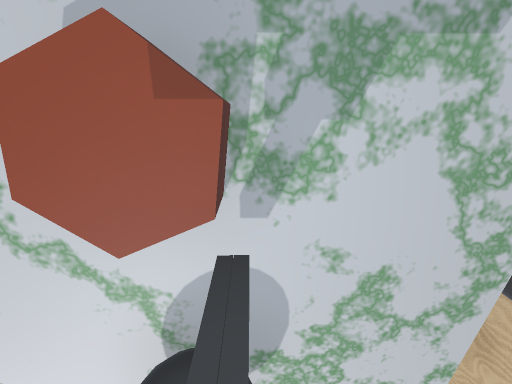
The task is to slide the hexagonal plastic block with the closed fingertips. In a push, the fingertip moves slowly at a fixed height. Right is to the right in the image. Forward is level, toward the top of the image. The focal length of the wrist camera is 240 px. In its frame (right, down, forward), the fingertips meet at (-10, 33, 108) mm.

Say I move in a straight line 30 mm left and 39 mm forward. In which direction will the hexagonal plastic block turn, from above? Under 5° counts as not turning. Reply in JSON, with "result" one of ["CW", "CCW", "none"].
{"result": "none"}
